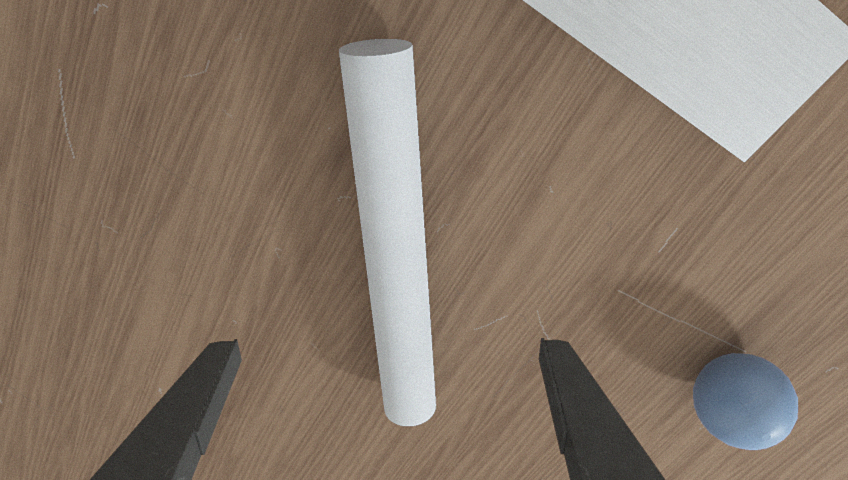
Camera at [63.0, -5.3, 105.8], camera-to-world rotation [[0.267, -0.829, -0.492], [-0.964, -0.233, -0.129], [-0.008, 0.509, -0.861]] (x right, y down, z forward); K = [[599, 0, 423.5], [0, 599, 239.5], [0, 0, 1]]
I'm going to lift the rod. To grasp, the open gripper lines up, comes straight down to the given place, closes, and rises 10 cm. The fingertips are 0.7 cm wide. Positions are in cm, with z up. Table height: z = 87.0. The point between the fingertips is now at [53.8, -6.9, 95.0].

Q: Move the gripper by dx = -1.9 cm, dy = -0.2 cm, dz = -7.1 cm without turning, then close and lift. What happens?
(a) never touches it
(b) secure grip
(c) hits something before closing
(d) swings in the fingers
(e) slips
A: b
